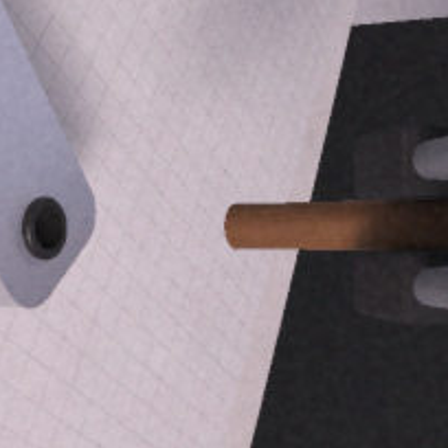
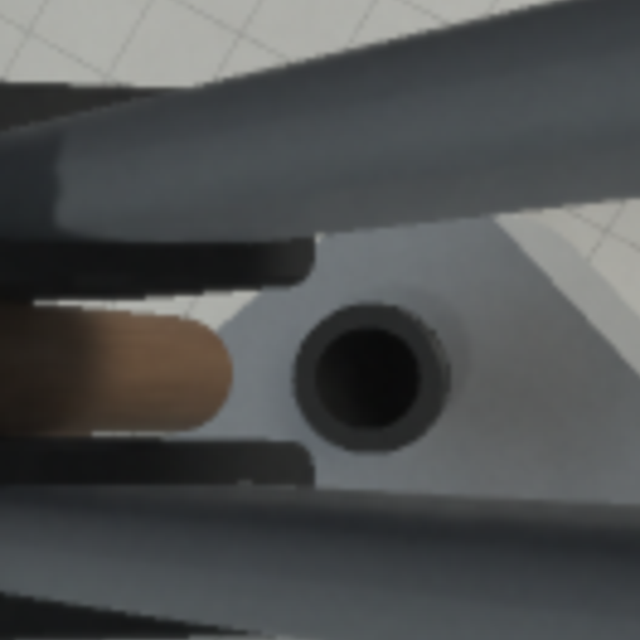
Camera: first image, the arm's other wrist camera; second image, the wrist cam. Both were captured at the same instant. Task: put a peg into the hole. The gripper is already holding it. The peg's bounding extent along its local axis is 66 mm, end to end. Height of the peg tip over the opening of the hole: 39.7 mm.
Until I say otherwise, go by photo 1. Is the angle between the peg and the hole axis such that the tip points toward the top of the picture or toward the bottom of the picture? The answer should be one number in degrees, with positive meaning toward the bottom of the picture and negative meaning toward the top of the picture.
0
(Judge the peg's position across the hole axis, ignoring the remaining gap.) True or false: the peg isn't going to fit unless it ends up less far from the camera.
True
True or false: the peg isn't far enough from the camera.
False
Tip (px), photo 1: [235, 226]
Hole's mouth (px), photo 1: [49, 228]
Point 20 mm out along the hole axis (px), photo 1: [132, 227]
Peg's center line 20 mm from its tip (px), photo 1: [341, 225]
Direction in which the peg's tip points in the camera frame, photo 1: [-0.89, 0.00, 0.45]
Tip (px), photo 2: [174, 374]
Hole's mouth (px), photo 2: [367, 378]
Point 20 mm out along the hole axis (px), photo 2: [301, 375]
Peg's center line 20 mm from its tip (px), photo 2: [74, 370]
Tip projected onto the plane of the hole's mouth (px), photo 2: [324, 379]
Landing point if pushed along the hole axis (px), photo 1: [60, 228]
